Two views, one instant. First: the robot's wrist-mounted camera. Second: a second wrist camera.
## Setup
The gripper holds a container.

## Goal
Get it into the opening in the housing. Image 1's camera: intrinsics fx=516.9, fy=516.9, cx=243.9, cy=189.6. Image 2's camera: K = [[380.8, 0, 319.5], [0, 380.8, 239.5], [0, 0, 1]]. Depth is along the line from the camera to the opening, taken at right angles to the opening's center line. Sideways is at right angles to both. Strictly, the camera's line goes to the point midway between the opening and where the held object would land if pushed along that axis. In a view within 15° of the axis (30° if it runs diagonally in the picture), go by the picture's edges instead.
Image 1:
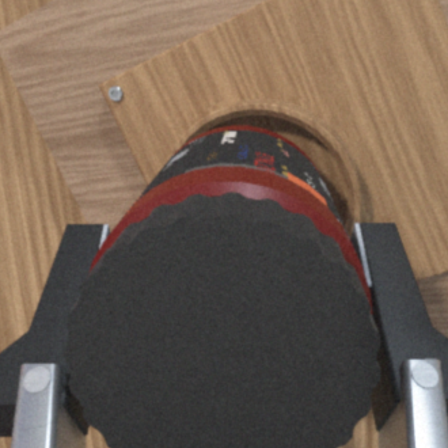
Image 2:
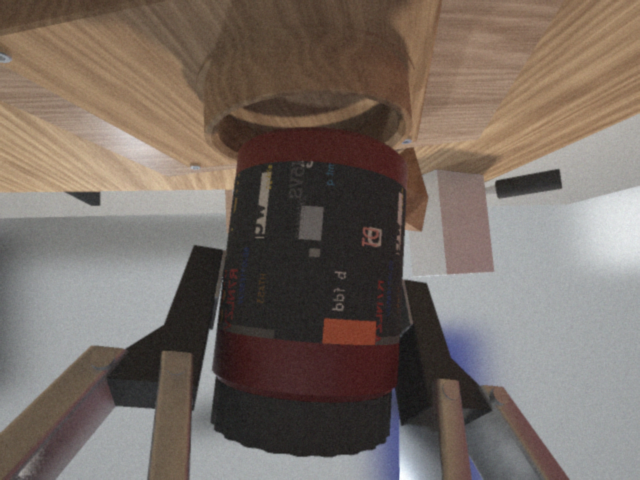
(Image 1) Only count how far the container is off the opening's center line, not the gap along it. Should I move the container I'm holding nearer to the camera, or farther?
I should move it nearer.
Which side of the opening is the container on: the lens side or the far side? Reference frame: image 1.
the far side
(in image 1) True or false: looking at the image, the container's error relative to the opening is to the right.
False
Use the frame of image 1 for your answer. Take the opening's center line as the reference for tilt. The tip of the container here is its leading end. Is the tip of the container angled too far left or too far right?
Too far left
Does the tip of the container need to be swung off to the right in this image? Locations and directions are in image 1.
Yes.
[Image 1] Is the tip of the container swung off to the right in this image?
No.
